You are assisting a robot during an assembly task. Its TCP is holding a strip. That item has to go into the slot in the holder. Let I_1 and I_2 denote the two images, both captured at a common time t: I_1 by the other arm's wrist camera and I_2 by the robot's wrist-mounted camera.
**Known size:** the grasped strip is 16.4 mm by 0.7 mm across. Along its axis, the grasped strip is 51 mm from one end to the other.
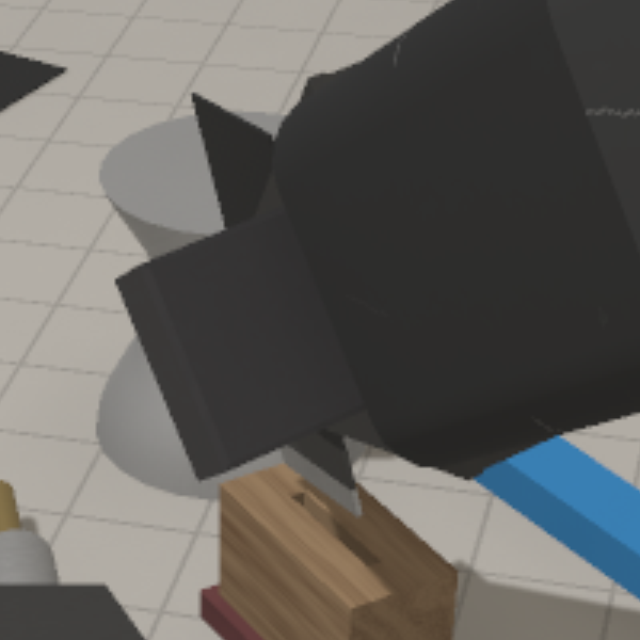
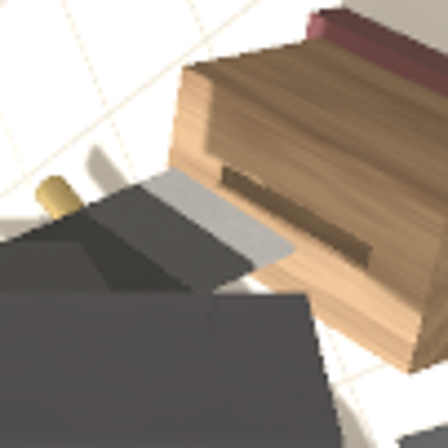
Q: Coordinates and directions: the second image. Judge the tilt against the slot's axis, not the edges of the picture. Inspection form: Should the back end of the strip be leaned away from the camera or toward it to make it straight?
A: The back end should be leaned 11° toward the camera.
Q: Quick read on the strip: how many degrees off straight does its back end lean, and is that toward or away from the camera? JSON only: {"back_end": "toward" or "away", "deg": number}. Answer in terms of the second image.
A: {"back_end": "away", "deg": 11}
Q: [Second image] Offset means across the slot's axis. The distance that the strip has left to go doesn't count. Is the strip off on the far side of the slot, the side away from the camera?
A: Yes
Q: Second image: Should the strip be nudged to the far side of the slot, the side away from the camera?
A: No
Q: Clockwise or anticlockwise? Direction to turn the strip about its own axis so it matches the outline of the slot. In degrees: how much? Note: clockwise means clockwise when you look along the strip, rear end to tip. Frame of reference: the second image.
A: 2° clockwise
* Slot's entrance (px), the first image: (335, 526)
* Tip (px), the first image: (322, 488)
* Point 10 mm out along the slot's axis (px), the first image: (338, 457)
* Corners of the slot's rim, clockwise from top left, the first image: (291, 494), (304, 489), (381, 559), (367, 564)
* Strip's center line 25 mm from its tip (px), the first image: (280, 318)
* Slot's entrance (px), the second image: (290, 214)
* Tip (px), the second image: (232, 207)
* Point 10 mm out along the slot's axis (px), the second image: (201, 239)
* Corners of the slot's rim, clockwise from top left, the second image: (221, 163), (368, 248), (363, 269), (217, 183)
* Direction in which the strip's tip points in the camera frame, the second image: [0.84, -0.40, 0.38]
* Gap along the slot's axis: 3.7 mm
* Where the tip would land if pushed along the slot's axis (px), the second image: (264, 199)
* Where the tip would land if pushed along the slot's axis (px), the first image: (321, 513)
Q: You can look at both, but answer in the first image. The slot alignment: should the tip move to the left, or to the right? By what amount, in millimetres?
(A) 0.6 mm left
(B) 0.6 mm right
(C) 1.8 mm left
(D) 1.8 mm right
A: D
